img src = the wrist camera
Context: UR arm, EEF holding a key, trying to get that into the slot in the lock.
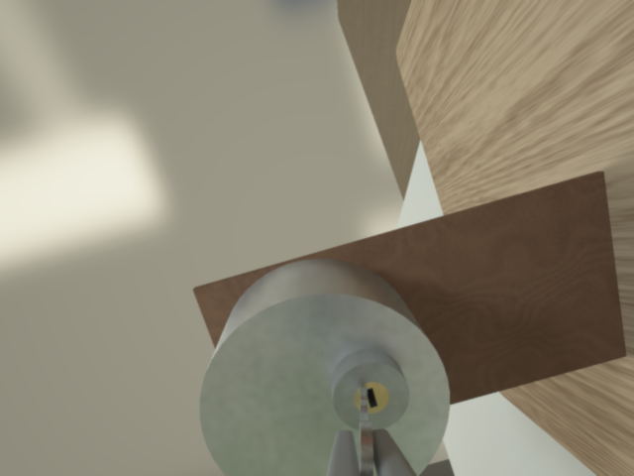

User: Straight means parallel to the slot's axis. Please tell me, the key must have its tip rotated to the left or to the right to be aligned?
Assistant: To the left.
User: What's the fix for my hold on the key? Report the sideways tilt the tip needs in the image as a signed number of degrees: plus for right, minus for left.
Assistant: -8°
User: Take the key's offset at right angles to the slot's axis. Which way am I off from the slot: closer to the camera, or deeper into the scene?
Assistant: Closer to the camera.
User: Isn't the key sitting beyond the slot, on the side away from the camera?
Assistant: No
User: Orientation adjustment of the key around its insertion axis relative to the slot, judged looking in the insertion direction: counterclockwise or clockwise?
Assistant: counterclockwise
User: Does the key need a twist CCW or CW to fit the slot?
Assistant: It needs a 16° twist CCW.
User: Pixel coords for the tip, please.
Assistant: (362, 389)
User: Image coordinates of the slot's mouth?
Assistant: (371, 397)
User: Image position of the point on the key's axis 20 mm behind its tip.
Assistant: (364, 423)
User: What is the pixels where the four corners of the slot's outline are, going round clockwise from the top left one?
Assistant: (365, 389), (372, 387), (377, 406), (370, 408)
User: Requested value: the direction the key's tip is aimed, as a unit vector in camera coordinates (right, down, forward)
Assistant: [0.09, -0.26, 0.96]
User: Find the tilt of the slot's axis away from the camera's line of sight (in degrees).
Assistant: 35
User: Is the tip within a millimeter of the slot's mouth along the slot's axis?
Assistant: yes
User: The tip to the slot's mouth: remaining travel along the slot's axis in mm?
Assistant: 0.4 mm
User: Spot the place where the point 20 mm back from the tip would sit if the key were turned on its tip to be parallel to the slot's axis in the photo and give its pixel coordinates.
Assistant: (371, 421)
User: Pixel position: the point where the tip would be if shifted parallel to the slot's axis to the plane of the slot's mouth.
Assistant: (362, 388)
